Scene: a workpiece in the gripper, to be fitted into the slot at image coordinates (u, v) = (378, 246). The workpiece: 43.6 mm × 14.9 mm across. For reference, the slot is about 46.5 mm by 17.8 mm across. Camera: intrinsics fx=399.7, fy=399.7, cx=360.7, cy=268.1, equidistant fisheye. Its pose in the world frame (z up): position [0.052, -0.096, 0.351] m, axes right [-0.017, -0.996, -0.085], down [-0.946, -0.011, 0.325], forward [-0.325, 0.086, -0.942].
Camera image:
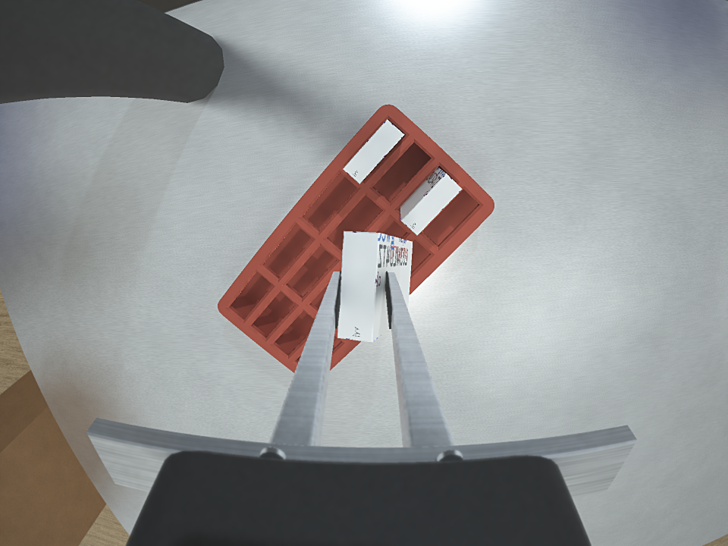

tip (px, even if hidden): (398, 277)
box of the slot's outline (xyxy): [350, 217, 407, 274]
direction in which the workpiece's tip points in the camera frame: [0.28, -0.02, 0.96]
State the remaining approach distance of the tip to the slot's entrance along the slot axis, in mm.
Can't tell exactly at this size: roughly 58 to 90 mm. A closer look would settle it.
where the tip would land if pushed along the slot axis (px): (397, 244)
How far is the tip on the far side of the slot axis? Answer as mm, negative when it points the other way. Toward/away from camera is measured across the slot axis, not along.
-3
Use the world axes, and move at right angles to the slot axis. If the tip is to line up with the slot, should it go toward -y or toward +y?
+y
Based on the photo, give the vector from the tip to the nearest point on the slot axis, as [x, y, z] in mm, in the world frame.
[-2.3, 14.8, 0.0]
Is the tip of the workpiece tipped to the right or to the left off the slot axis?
right
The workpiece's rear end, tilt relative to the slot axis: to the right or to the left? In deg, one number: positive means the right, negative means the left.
-13
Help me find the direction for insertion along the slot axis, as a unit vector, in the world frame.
[0.00, 0.00, -1.00]
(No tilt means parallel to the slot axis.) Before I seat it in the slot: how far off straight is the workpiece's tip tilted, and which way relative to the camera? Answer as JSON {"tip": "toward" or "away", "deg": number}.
{"tip": "away", "deg": 17}
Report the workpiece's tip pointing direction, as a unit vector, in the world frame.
[-0.29, -0.20, -0.94]
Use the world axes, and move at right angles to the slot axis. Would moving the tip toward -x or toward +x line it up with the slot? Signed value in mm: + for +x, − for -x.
-2
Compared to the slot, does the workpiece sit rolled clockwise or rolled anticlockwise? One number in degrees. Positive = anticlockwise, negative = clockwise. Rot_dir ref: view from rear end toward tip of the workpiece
41
